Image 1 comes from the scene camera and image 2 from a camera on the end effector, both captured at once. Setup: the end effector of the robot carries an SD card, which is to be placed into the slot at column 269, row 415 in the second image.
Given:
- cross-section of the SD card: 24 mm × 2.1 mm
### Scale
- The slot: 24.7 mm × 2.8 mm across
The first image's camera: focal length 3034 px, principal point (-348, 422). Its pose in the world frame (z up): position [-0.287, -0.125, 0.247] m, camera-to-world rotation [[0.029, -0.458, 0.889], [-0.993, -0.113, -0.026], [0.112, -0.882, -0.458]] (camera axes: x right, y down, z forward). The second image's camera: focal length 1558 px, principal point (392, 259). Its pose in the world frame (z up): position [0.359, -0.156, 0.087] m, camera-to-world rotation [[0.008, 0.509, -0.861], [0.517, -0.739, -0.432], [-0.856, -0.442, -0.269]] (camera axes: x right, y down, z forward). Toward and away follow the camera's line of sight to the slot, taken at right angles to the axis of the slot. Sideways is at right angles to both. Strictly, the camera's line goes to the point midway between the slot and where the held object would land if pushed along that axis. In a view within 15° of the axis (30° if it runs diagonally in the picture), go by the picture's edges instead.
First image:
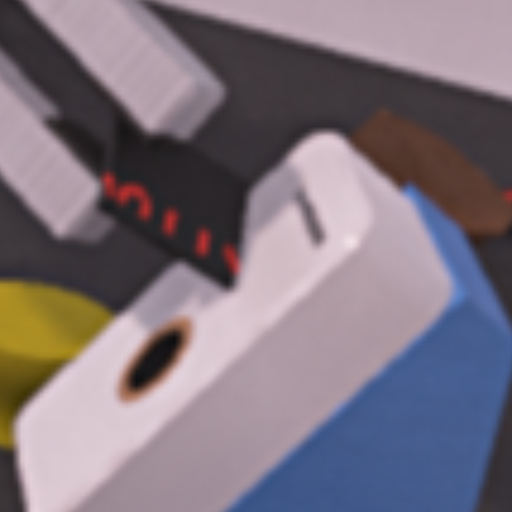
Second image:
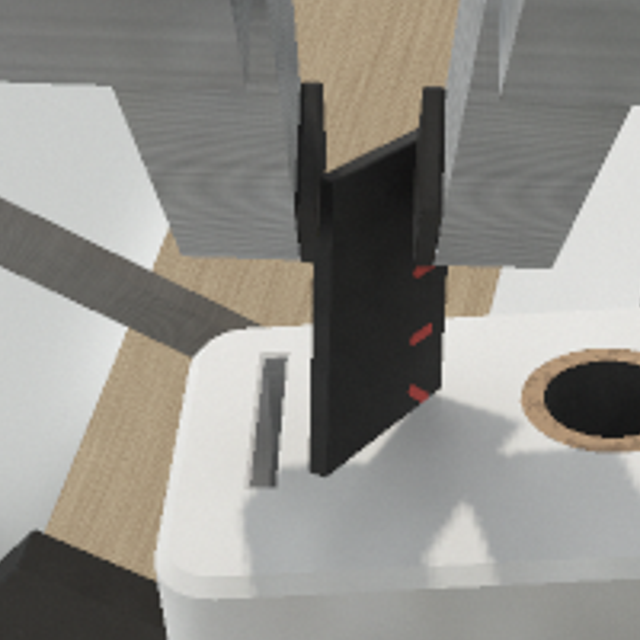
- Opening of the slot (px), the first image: (308, 216)
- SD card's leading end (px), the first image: (240, 238)
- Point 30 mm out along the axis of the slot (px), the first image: (190, 112)
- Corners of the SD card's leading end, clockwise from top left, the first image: (245, 189), (252, 184), (236, 288), (228, 293)
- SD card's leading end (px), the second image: (378, 429)
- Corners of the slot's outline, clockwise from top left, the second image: (263, 354), (287, 353), (275, 484), (248, 485)
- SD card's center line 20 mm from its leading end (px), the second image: (385, 257)
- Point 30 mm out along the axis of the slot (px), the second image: (240, 180)
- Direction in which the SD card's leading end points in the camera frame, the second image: [-0.04, 0.92, 0.38]
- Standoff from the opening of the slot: 2.8 mm
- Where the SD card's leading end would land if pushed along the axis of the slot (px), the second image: (380, 449)
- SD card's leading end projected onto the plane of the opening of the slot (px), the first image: (251, 247)

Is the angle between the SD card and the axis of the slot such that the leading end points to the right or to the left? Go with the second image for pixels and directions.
Left

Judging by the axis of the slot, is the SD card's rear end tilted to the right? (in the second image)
Yes

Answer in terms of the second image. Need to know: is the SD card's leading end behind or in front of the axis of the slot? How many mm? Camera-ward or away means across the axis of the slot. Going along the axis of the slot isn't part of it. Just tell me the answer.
In front, 8.4 mm

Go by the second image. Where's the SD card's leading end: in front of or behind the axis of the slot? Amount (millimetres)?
In front, 8.4 mm

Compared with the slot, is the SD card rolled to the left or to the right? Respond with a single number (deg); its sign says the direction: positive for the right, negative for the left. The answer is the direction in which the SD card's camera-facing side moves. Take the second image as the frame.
-30.9

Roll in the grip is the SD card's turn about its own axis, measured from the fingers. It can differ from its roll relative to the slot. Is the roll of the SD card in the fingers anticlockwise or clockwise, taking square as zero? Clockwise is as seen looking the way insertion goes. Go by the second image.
Clockwise

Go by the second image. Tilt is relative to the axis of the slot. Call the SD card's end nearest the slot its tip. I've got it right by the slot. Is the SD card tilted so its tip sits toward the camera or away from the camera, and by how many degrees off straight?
Tip toward the camera, 7.7°
